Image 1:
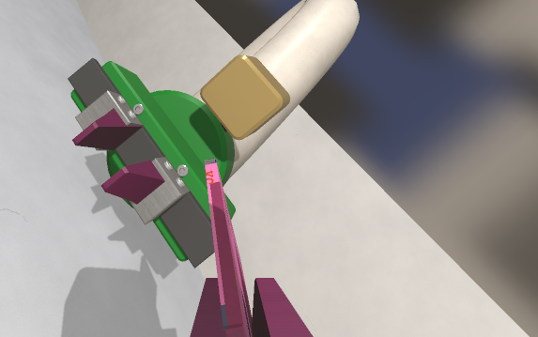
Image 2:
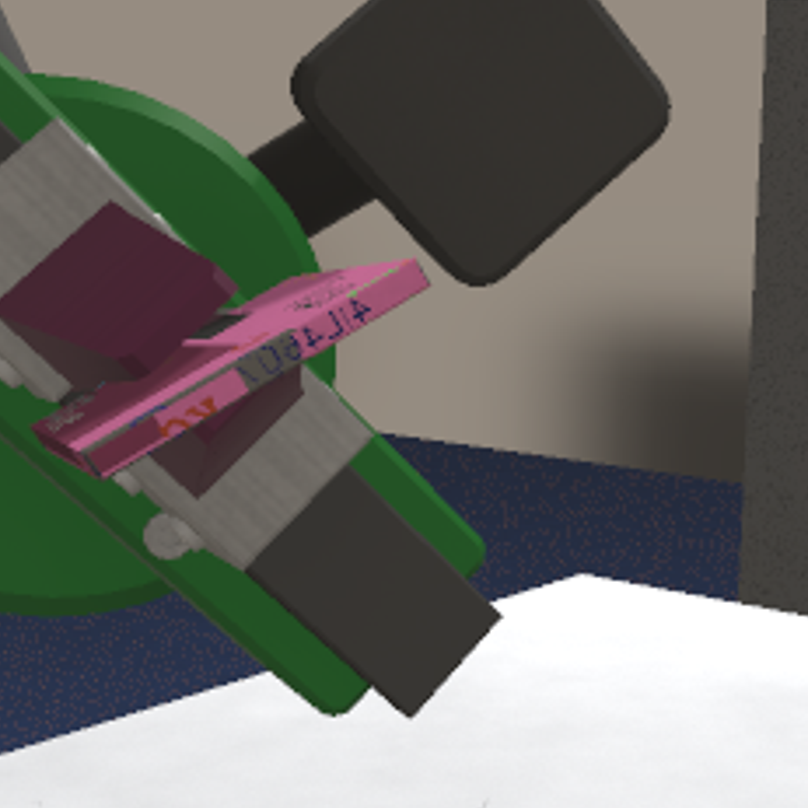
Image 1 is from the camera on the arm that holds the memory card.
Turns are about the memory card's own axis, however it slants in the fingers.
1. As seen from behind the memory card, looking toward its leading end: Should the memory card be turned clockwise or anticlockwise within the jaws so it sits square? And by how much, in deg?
clockwise, 14 degrees
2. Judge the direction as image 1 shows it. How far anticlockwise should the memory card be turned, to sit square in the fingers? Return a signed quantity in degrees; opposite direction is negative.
-14
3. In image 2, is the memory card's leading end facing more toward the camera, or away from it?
toward
